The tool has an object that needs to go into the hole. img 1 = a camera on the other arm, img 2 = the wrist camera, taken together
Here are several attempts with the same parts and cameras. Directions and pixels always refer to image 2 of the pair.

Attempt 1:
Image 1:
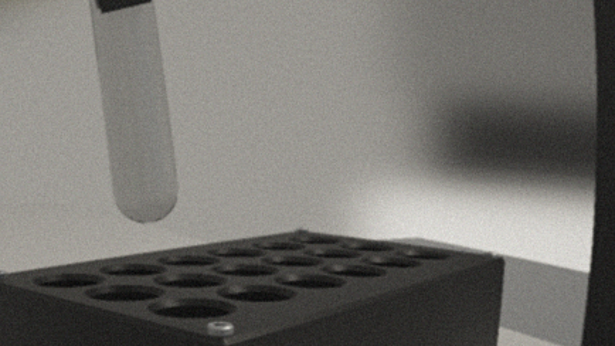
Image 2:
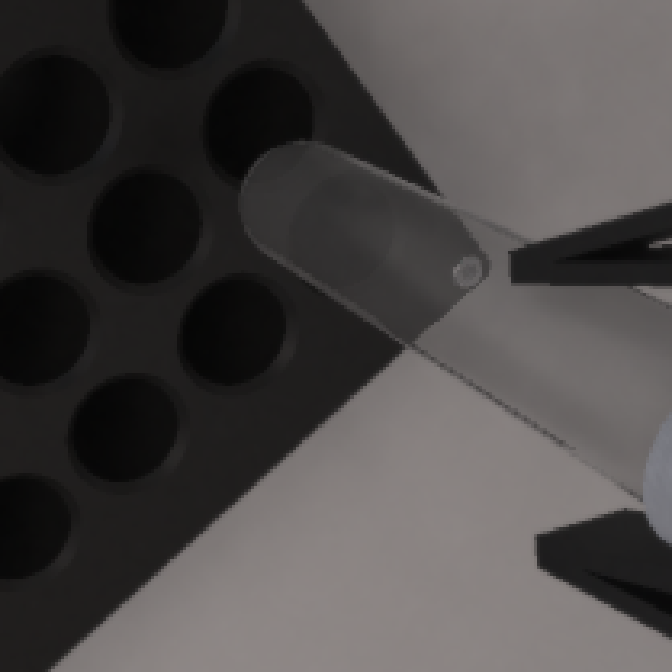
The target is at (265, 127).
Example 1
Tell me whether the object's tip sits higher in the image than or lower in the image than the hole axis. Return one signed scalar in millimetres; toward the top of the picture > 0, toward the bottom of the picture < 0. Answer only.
-8.9
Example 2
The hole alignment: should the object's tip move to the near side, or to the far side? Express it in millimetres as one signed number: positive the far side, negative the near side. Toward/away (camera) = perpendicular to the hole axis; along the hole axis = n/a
+4.9
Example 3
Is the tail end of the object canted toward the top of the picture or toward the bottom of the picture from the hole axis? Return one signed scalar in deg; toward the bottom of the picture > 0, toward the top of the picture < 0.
+4
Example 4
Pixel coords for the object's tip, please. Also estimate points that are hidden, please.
(271, 185)

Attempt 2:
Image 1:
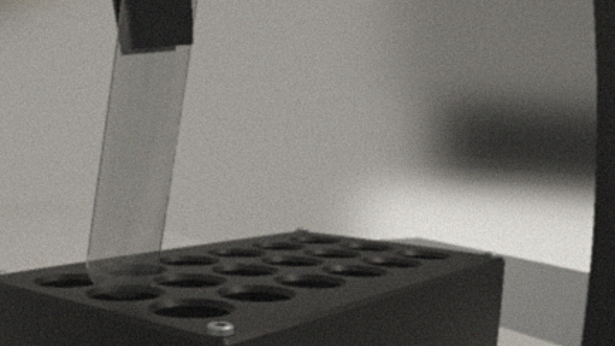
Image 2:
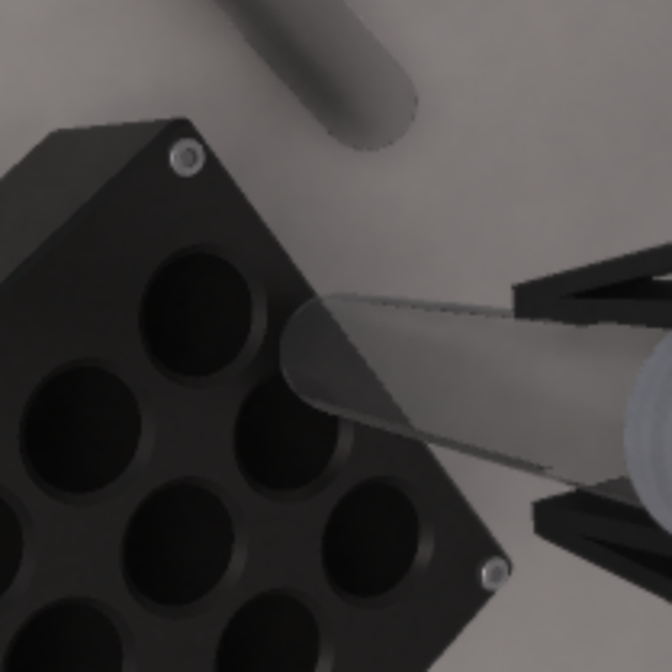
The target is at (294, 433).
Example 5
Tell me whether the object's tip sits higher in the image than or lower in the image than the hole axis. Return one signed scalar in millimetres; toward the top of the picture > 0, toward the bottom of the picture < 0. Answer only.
+15.0
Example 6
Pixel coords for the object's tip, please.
(314, 347)

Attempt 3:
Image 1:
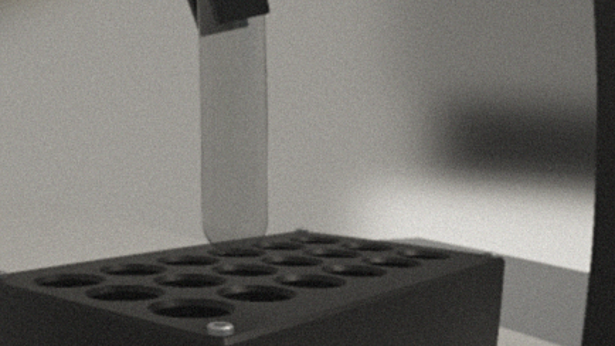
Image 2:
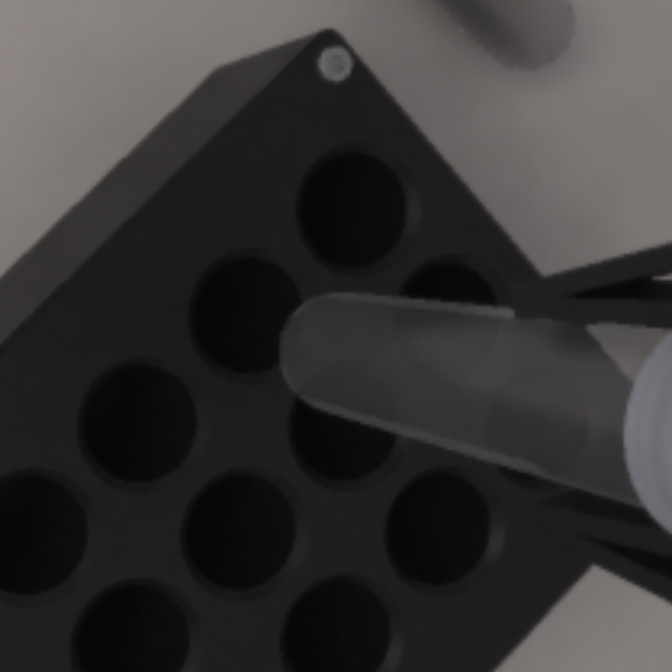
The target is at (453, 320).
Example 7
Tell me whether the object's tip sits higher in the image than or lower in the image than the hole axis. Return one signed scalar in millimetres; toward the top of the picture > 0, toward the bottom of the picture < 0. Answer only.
-8.4
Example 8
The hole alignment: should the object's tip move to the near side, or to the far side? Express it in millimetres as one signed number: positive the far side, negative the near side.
+31.5
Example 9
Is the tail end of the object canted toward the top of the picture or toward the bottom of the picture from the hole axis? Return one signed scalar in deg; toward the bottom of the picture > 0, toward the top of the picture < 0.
0
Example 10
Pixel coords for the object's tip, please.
(314, 347)
